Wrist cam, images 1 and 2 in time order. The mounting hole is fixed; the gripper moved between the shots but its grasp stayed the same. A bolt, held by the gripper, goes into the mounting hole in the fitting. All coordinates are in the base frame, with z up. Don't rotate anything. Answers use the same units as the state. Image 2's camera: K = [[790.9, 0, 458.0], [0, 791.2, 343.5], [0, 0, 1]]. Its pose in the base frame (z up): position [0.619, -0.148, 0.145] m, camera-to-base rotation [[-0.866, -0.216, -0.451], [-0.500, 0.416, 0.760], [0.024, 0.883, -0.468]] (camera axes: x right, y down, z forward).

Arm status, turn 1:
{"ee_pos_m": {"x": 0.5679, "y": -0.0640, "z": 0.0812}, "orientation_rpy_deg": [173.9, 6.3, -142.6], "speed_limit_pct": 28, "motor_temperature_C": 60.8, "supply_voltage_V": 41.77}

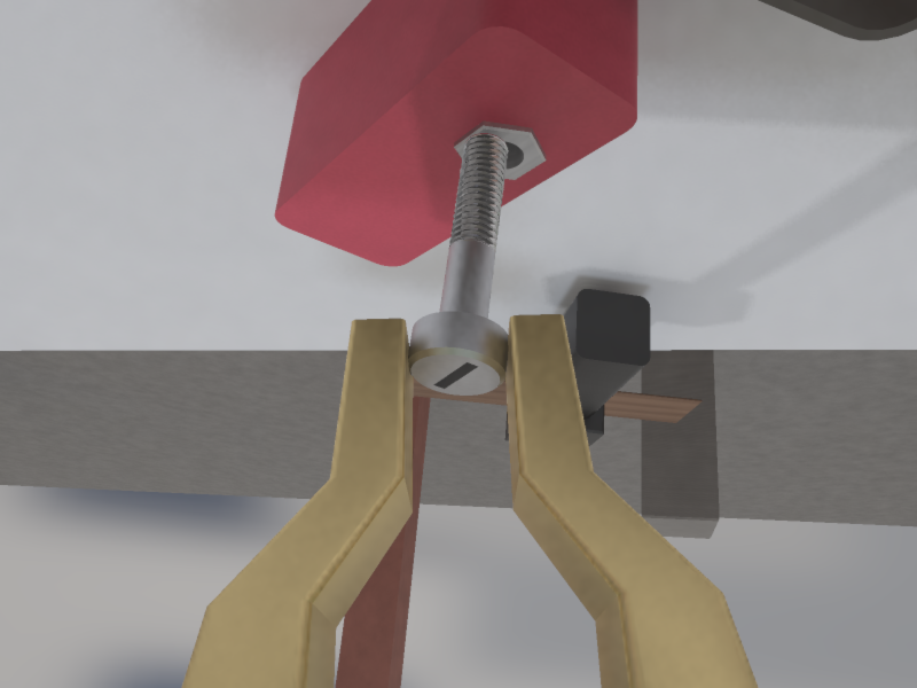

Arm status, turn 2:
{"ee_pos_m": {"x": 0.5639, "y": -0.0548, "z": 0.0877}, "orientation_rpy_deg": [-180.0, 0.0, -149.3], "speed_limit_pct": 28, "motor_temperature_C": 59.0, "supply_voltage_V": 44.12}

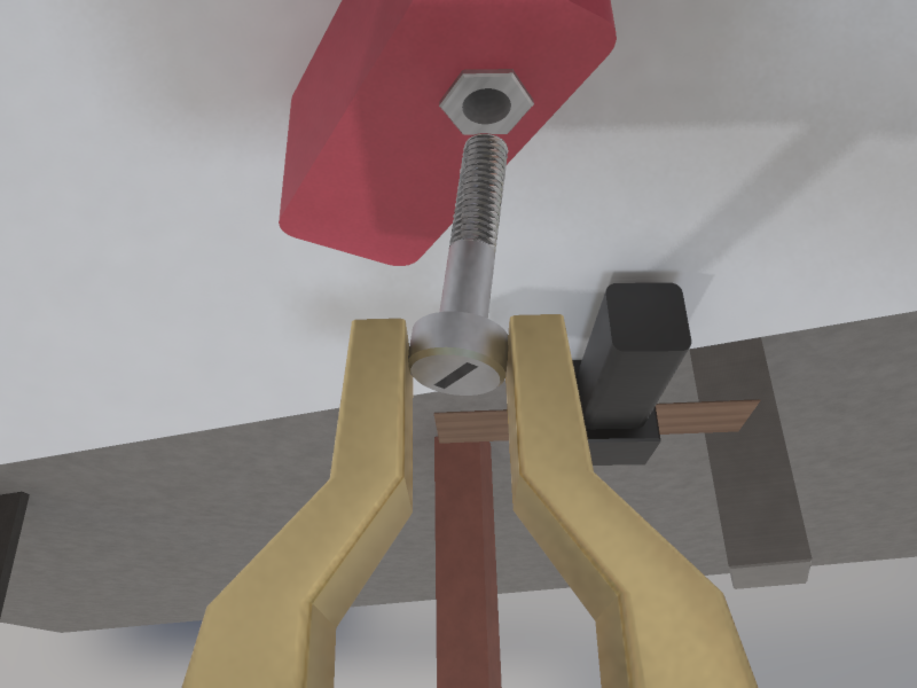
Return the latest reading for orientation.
[-180.0, 0.0, -149.3]
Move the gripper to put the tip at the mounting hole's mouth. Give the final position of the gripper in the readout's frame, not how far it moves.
{"x": 0.5638, "y": -0.0554, "z": 0.0784}
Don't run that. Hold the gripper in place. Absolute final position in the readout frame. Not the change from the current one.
{"x": 0.5639, "y": -0.0548, "z": 0.0877}
